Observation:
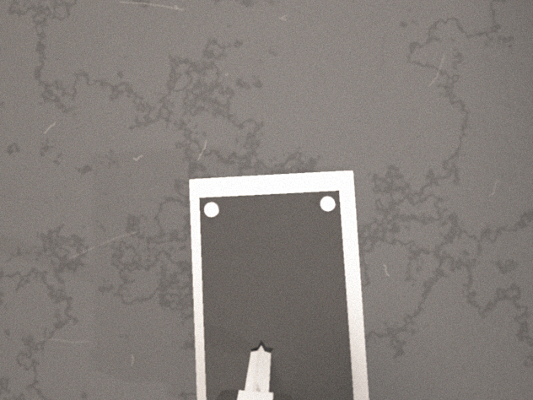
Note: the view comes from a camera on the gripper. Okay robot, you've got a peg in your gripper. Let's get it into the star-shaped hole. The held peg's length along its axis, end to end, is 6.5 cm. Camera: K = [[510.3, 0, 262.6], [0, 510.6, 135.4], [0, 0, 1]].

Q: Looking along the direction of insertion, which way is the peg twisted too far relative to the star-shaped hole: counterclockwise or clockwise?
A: clockwise

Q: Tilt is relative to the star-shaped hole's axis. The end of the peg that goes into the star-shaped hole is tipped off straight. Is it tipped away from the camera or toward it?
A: toward

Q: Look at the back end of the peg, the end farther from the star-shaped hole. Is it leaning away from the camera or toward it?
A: Away

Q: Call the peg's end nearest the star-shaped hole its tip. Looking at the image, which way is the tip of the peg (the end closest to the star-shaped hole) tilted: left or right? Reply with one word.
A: left

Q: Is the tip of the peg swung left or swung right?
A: It's swung left.
